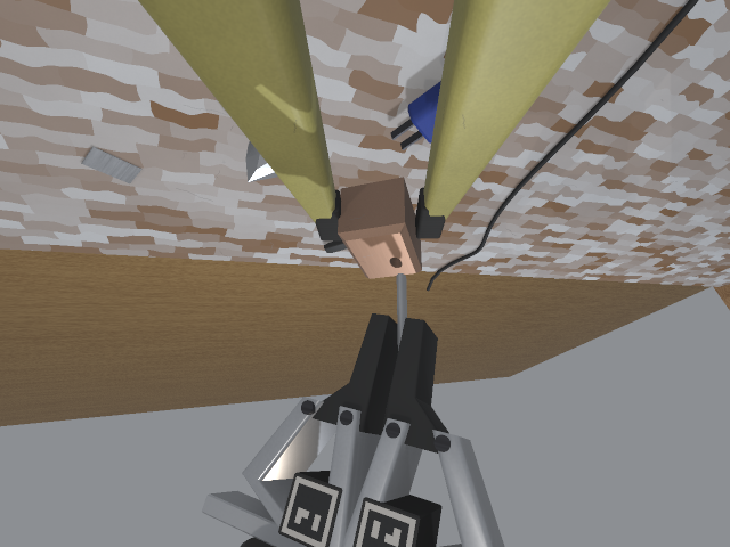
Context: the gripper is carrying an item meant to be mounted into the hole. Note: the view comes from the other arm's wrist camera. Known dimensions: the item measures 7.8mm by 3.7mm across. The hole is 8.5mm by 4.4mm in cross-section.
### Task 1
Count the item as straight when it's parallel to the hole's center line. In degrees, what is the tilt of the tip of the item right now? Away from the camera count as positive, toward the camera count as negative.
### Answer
-10°
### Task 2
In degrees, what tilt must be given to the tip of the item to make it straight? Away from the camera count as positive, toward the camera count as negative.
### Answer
+10°
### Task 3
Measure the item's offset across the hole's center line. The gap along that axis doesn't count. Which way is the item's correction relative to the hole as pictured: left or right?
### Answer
Left
